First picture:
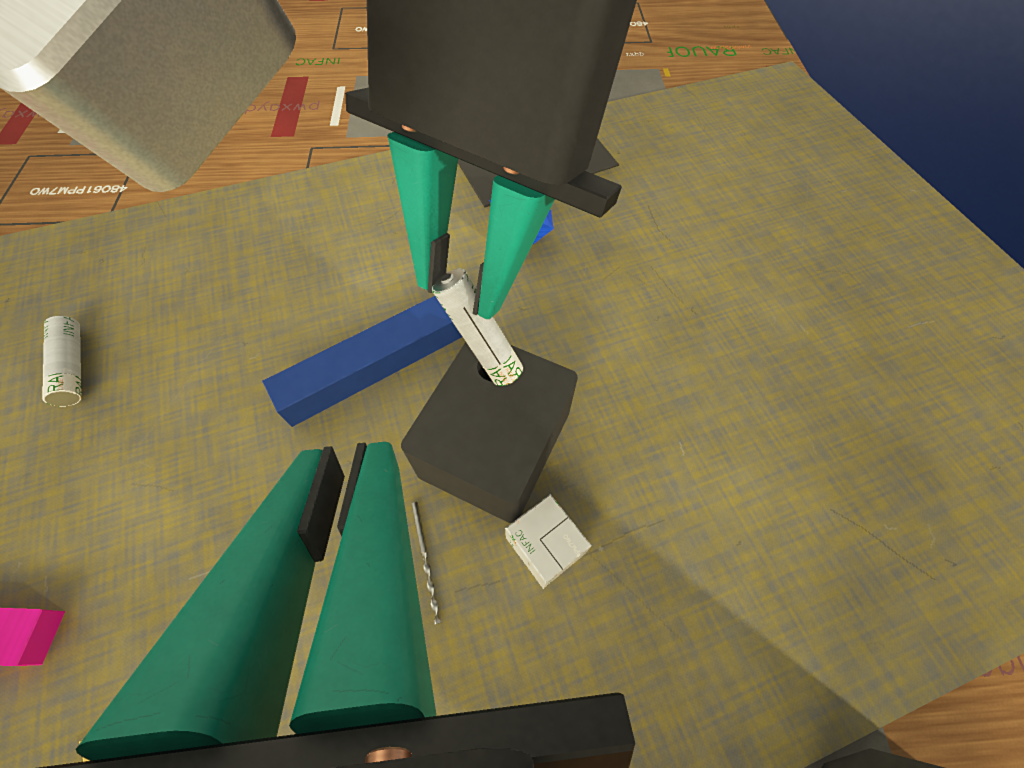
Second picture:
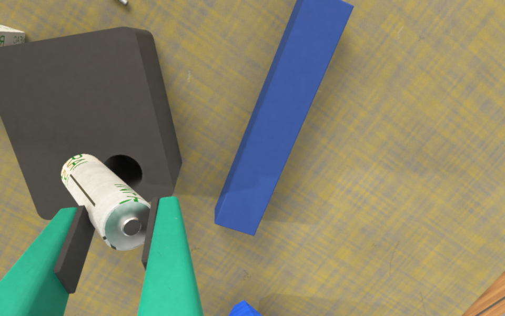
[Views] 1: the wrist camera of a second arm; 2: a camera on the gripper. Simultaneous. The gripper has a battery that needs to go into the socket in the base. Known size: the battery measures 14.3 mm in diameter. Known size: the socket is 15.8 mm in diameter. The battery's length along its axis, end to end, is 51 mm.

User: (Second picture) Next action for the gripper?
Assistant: Swing the battery's back end 32° left, pivoting on its tip. Move the battery 11.0 mm right and 4.4 mm down in the image. Then guide it straight in.
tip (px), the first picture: [508, 374]
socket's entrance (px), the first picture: [494, 366]
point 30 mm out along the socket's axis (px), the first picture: [491, 328]
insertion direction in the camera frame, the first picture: [-0.01, 0.47, 0.88]
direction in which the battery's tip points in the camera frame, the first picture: [0.42, 0.67, 0.61]
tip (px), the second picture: [82, 173]
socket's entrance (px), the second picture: [121, 173]
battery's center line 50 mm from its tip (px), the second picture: [130, 225]
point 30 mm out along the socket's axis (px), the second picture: [98, 205]
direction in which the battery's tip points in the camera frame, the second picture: [-0.60, -0.24, 0.76]
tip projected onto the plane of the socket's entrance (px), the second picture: [91, 163]
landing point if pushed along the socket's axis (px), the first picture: [508, 385]
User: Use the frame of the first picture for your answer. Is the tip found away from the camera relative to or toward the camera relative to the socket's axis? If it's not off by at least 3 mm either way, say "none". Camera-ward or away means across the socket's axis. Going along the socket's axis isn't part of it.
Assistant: toward
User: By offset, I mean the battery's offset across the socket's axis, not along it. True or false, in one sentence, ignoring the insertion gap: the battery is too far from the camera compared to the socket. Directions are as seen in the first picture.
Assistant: False, it is not too far from the camera.
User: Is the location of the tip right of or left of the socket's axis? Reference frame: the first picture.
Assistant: right
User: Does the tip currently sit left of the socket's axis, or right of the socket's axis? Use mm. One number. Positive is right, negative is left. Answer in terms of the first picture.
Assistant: 5.9
